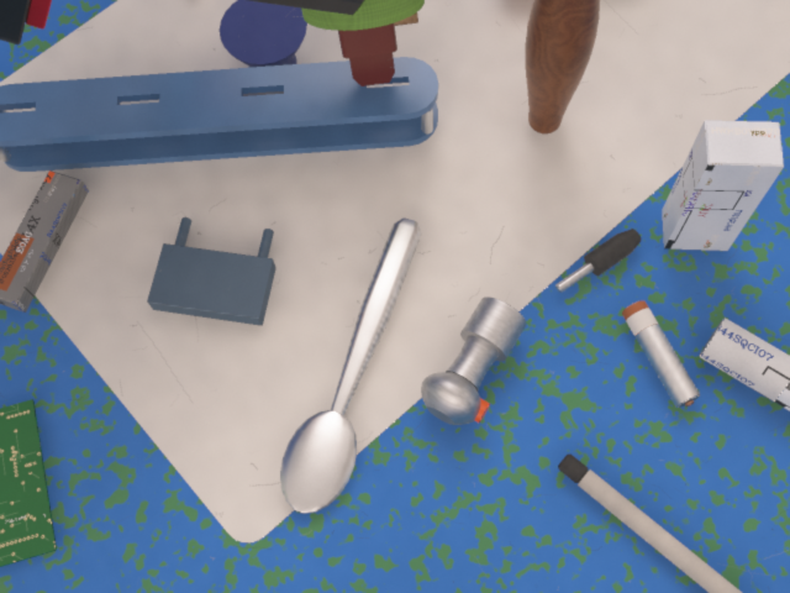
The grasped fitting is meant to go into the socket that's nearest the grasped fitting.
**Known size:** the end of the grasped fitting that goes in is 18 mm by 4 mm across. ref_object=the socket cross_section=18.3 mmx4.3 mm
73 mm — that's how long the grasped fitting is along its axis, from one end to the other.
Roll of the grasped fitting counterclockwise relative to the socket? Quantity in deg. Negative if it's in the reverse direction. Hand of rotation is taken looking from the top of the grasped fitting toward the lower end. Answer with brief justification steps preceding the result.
Across its lower end, its midline runs from (361, 84) to (389, 80)
Matched to the socket, that would run from (361, 83) to (389, 81)
So it's rolled about 2° counterclockwise
=> 2
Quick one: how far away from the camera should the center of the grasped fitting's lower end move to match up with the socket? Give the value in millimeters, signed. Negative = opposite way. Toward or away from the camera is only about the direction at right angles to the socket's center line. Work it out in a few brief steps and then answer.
Lower end at (375, 82), socket at (387, 82)
Gap along the axis ≈ 0.7 mm
Pushed straight in, it lands at (375, 83)
Its miss has a component of 0.1 px toward the camera
Scale that way ≈ 1.98 px/mm
Offset = 0.1 / 1.98 = 0.1 mm
=> 0.1
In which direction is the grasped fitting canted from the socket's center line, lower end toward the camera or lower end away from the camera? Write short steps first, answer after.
If it were straight, the grasped fitting would be seen about 34° from end-on
It's seen about 47° from end-on
Its top leans 47 - 34 = 13° away from the camera, so its lower end points toward the camera
=> toward
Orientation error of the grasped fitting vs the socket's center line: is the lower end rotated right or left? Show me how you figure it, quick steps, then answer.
Lower end at (375, 82)
30 mm back along its center line: (366, 27)
If it were straight, that would be at (370, 39)
The difference has a component of 3.1 px left
At about 2.5 px/mm, that's 3.1 / 2.5 = 1.2 mm
Its top leans asin(1.2 / 30) = 2° that way, so its lower end points right
=> right
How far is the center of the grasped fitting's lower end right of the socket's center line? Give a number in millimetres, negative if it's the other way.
-5.3
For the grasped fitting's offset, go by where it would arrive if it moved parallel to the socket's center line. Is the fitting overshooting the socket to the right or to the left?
left
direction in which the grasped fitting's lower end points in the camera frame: [0.10, 0.56, 0.82]
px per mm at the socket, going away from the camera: 2.0
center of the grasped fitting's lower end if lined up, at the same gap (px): (387, 81)
